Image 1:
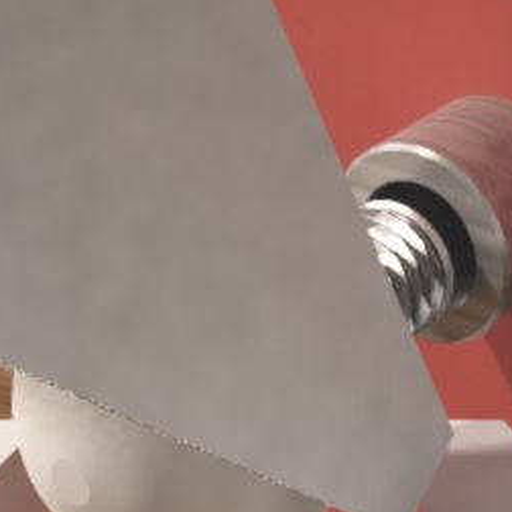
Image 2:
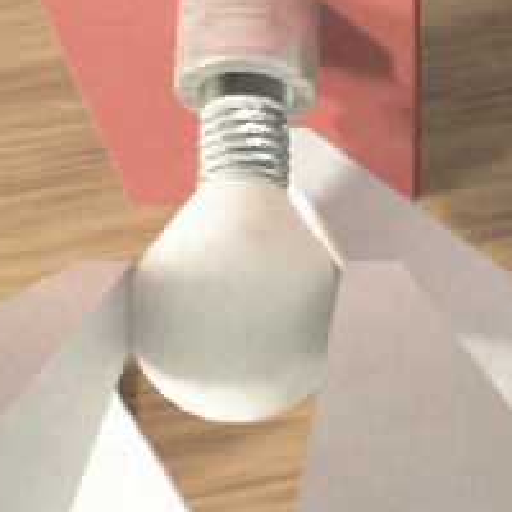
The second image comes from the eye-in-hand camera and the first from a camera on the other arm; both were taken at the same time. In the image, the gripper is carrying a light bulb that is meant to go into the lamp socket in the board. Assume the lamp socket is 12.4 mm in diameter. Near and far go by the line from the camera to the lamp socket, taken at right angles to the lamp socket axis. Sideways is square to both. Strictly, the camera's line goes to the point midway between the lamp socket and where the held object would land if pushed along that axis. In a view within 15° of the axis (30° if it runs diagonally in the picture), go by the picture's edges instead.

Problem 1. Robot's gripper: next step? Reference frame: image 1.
It's lined up and straight, so slide it straight in.
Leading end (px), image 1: (400, 261)
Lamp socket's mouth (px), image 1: (417, 247)
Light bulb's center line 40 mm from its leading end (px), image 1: (76, 478)
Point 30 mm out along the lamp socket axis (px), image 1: (191, 397)
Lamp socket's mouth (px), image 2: (246, 94)
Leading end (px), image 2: (246, 114)
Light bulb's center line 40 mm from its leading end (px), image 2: (233, 411)
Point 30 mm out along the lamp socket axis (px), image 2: (236, 311)
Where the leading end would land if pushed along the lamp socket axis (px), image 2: (247, 95)
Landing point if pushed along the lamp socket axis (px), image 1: (418, 249)
